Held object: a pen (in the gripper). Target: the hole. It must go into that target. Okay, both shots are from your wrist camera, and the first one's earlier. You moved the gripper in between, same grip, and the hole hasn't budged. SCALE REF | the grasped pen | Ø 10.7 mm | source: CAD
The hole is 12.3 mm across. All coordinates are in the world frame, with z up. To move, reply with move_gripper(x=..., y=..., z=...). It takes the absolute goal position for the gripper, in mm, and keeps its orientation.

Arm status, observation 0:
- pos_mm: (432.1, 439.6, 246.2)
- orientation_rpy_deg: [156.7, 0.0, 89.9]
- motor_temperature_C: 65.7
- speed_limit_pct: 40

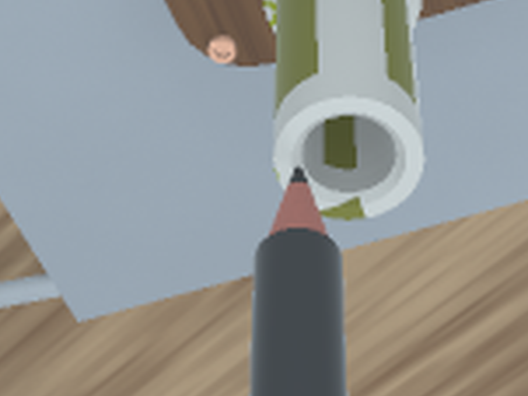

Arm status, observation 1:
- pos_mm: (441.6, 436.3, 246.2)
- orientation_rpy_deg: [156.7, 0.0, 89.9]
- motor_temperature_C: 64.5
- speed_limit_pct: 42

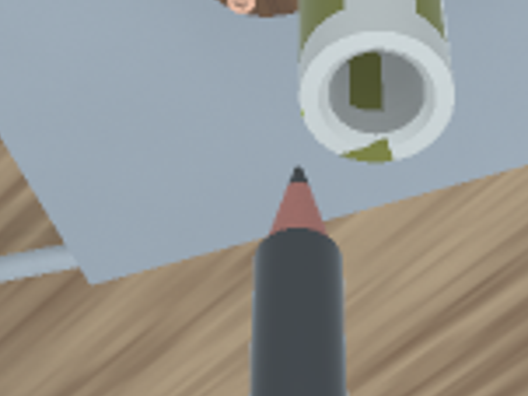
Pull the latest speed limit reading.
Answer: 42%
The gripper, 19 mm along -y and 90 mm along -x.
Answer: move_gripper(x=351.6, y=417.3, z=246.2)
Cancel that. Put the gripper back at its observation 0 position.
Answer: move_gripper(x=432.1, y=439.6, z=246.2)
